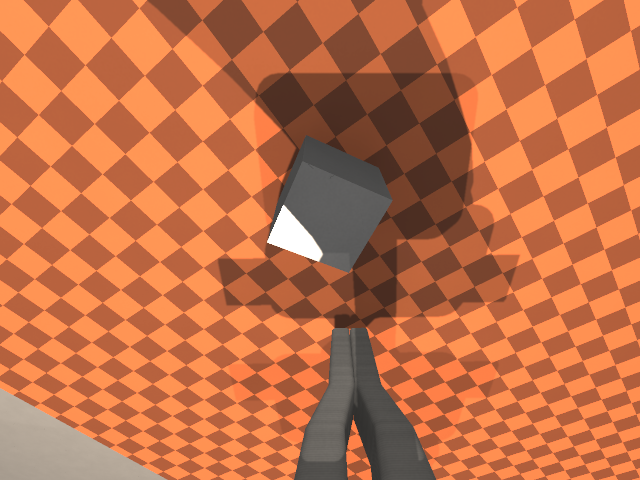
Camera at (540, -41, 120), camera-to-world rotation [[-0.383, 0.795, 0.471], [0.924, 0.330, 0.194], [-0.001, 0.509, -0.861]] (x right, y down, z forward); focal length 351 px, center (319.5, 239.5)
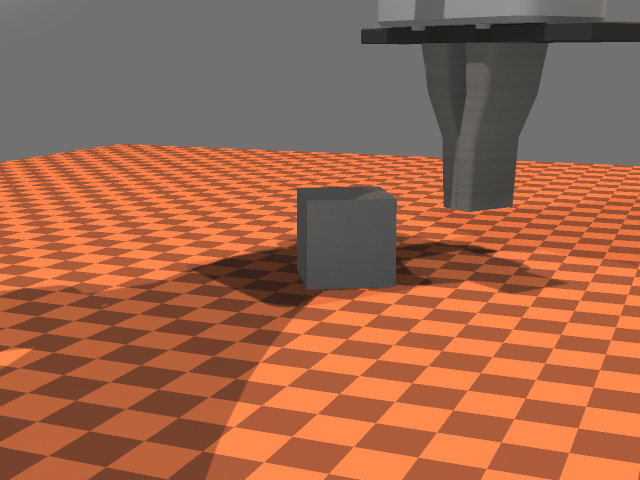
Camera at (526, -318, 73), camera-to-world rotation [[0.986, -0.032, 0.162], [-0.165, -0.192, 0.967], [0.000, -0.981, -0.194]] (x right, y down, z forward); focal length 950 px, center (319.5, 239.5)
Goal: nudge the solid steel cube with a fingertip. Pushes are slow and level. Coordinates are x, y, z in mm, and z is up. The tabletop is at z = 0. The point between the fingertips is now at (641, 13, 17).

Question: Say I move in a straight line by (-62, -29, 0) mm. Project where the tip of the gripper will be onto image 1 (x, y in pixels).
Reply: (347, 197)

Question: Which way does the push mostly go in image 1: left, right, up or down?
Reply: up

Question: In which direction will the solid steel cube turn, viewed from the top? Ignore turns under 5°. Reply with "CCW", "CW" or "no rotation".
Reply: CCW
